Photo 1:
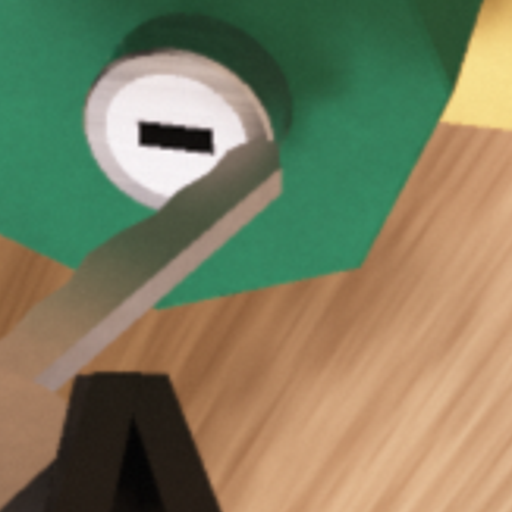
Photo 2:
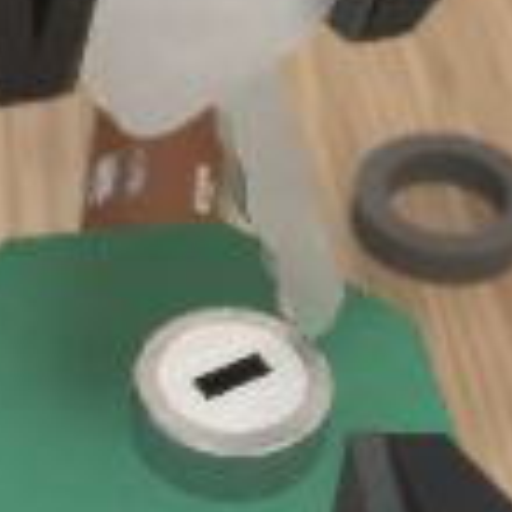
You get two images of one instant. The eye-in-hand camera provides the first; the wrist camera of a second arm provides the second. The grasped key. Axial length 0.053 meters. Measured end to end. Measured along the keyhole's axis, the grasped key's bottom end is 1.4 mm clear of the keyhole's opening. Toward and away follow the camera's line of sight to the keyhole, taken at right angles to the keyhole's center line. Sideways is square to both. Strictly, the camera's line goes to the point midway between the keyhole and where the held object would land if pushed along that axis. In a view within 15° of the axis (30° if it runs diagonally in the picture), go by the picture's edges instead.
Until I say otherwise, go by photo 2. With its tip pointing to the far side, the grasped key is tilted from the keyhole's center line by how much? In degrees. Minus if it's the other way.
+11.4

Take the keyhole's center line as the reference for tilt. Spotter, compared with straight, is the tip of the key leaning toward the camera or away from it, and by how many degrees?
Away from the camera, 11.4°

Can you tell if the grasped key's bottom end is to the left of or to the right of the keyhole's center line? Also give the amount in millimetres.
6.2 mm right

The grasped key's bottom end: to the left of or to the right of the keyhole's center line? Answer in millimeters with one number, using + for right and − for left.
+6.2

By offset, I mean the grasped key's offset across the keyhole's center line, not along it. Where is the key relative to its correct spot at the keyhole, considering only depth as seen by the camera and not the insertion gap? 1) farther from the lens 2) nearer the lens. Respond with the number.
1

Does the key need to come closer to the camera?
Yes.

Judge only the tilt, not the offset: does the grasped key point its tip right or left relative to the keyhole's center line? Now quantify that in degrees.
15.1° right

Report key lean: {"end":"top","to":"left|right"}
{"end":"top","to":"left"}
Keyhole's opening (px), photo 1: (176, 137)
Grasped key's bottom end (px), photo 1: (268, 151)
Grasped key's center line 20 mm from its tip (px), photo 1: (117, 278)
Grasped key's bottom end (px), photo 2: (312, 325)
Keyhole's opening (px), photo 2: (232, 376)
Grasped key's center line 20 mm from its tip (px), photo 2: (265, 184)
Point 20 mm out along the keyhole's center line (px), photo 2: (250, 203)
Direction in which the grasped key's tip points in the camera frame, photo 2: [0.33, 0.54, 0.77]
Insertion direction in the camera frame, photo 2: [0.04, 0.69, 0.73]
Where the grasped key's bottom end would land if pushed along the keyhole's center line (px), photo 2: (310, 335)
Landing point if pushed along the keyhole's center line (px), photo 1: (272, 142)
